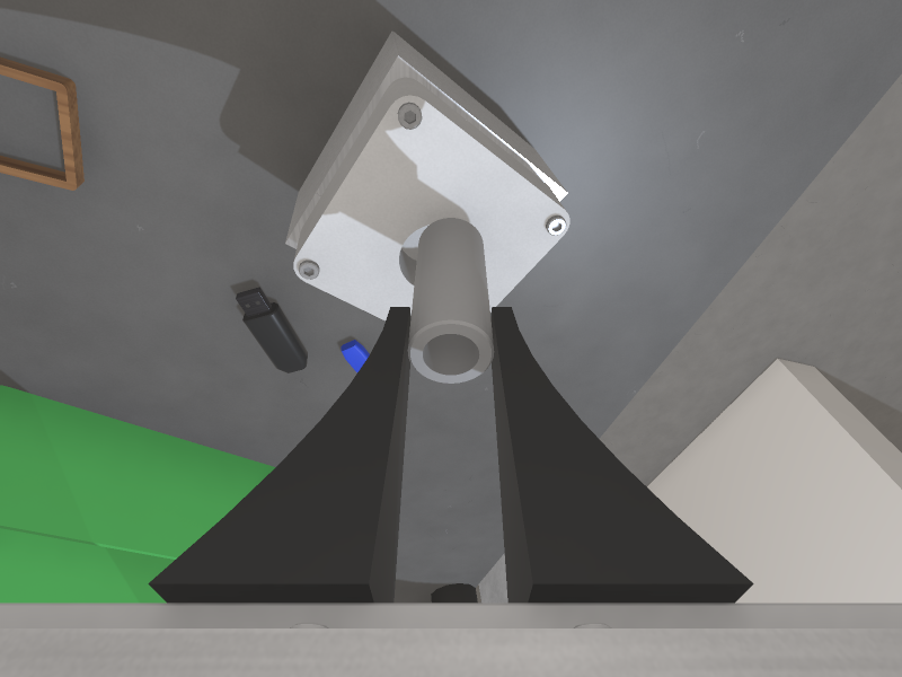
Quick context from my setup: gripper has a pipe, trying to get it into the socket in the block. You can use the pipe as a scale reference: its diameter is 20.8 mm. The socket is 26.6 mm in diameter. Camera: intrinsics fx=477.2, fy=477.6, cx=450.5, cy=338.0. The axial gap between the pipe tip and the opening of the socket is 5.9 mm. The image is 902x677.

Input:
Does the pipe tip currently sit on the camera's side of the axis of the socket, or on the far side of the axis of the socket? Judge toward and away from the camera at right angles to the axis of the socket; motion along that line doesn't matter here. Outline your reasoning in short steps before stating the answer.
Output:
Leading end at (450,247), socket at (438,259)
Gap along the axis ≈ 5.9 mm
Pushed straight in, it lands at (448,238)
Its miss has a component of 17.9 px towards the camera
Scale that way ≈ 2.63 px/mm
Offset = 17.9 / 2.63 = 6.8 mm
So: Camera's side
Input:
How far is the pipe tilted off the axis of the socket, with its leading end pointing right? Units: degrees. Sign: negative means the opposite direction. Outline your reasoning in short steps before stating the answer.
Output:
Leading end at (450,247)
30 mm back along its center line: (450,304)
If it were straight, that would be at (465,303)
The difference has a component of 14.3 px left
At about 3.69 px/mm, that's 14.3 / 3.69 = 3.9 mm
Its tail end leans asin(3.9 / 30) = 7° that way, so its leading end points right
So: 7
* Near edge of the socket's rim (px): (430,224)
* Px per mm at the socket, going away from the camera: 2.6
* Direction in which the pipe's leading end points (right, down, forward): [0.00, -0.66, 0.75]
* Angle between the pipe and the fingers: 0°
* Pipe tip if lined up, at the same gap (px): (440,268)
